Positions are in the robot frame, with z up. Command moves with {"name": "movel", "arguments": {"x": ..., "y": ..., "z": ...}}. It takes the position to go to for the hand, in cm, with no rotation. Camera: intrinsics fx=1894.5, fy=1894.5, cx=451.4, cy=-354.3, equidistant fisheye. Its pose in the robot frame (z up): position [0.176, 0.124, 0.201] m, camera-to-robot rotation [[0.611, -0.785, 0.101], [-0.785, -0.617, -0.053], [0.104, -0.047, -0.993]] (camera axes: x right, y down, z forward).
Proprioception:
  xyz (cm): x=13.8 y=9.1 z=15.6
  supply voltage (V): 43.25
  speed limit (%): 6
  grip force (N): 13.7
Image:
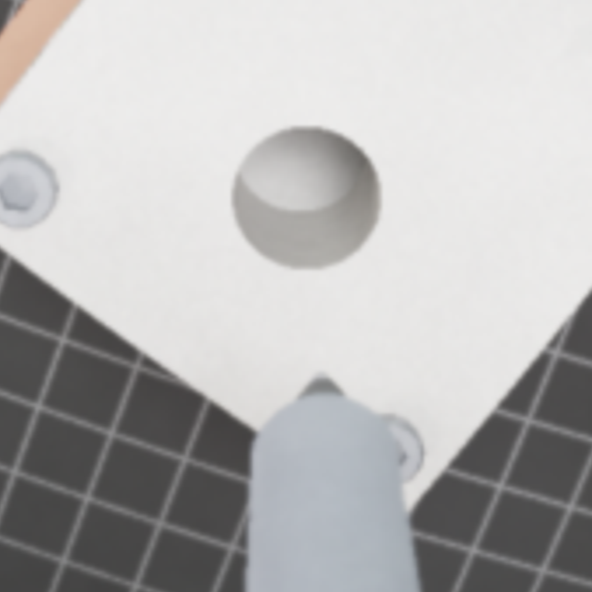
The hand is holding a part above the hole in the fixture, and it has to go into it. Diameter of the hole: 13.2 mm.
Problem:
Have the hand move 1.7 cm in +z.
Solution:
{"name": "movel", "arguments": {"x": 13.8, "y": 9.1, "z": 17.3}}

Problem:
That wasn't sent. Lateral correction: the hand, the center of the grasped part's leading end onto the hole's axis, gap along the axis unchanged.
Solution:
{"name": "movel", "arguments": {"x": 14.4, "y": 9.6, "z": 15.6}}
